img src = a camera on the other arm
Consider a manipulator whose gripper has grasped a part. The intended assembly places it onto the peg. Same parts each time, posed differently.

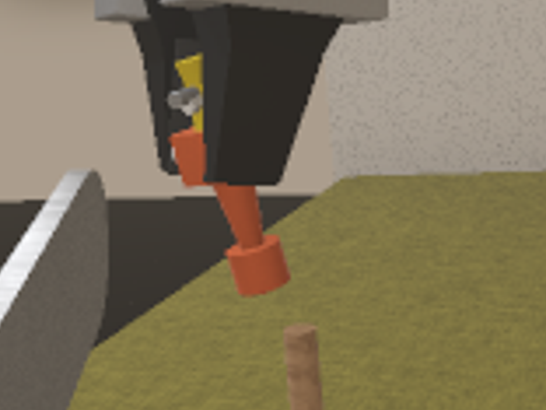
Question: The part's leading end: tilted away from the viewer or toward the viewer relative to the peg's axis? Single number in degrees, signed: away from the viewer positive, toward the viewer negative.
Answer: 2
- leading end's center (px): (264, 285)
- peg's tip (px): (299, 328)

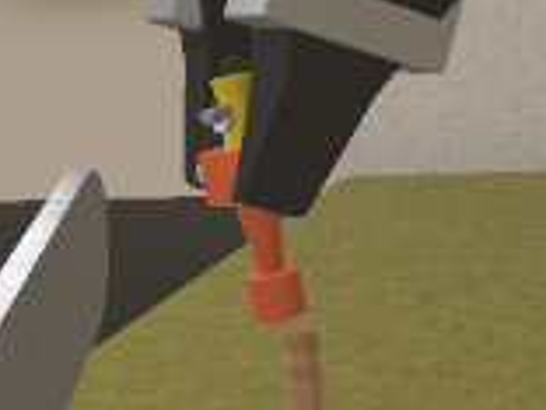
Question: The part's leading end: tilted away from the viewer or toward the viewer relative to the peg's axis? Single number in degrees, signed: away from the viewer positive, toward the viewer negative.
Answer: -2
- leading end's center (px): (280, 313)
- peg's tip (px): (299, 328)

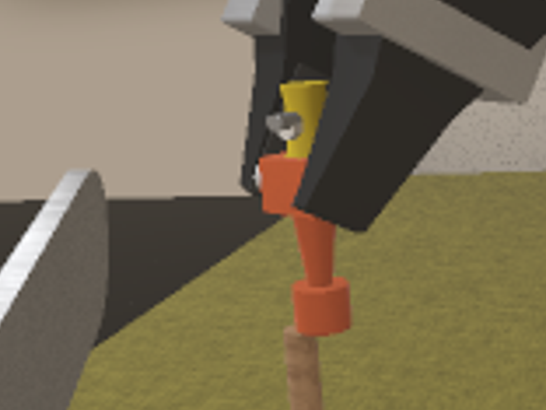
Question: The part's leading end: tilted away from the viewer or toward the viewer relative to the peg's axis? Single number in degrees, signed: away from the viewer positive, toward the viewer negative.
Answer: 0
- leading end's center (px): (324, 327)
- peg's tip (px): (299, 328)

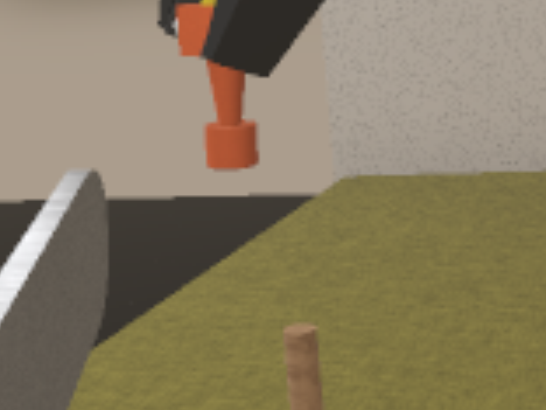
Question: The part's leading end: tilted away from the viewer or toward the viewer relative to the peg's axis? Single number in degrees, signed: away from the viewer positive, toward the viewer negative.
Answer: 3
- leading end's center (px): (232, 164)
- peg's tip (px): (299, 328)

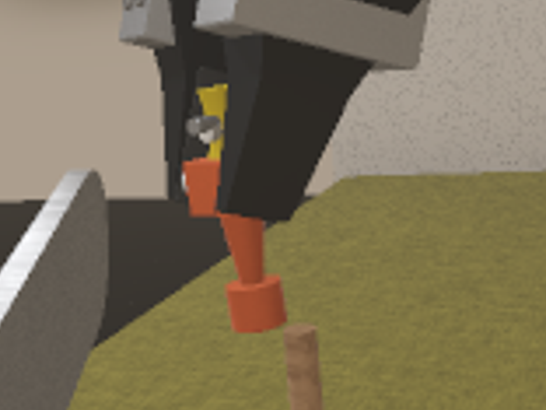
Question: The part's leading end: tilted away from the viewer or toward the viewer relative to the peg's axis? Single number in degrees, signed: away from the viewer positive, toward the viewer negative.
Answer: -2
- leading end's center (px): (260, 324)
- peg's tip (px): (299, 328)

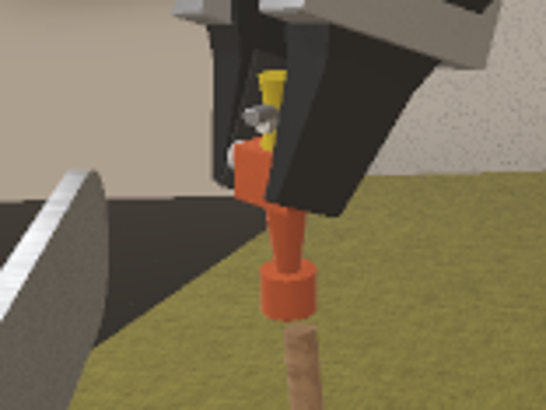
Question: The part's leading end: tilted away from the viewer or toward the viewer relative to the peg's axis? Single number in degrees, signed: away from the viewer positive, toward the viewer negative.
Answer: 10
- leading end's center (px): (289, 309)
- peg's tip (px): (299, 328)

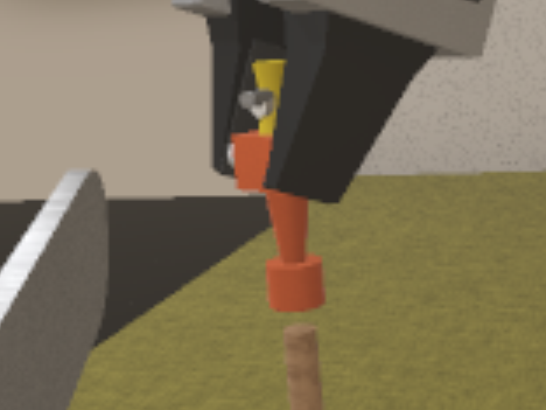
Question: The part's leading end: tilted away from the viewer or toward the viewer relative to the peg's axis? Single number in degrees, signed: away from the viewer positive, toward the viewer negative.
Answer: 0
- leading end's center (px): (297, 304)
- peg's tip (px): (299, 328)

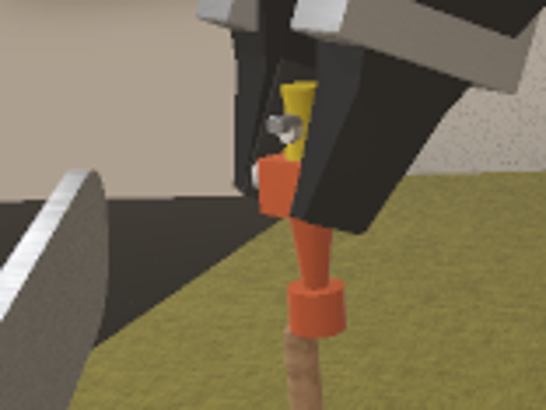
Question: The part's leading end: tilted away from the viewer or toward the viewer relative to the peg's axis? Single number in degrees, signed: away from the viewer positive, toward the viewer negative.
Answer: 3
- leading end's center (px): (318, 328)
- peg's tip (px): (299, 328)
